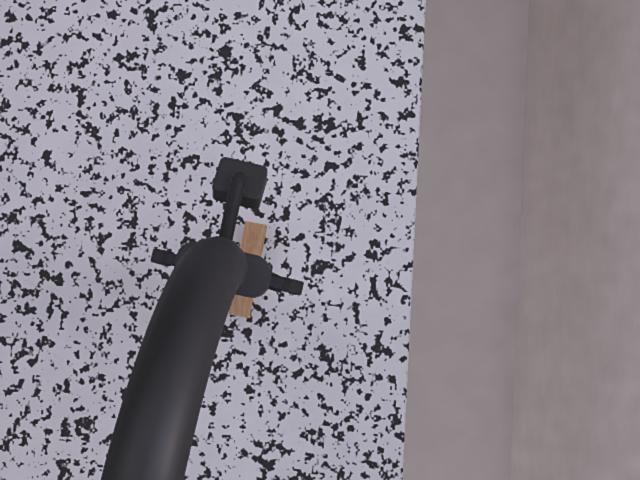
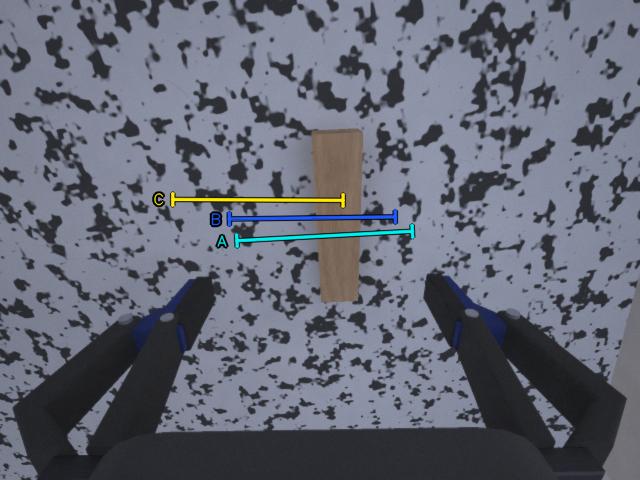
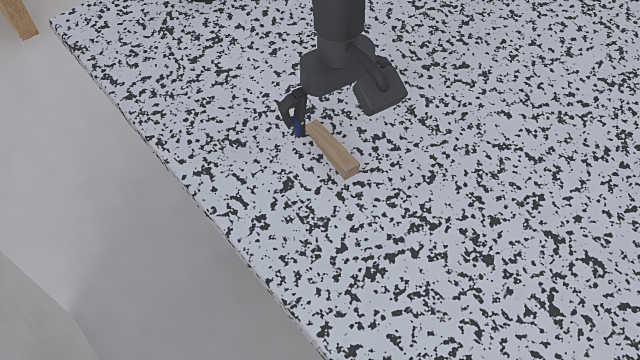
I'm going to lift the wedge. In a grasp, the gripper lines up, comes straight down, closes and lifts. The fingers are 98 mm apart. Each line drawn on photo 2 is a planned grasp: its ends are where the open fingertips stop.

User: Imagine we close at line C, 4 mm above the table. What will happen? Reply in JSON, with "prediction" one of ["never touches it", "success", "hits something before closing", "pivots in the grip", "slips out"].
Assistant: {"prediction": "hits something before closing"}
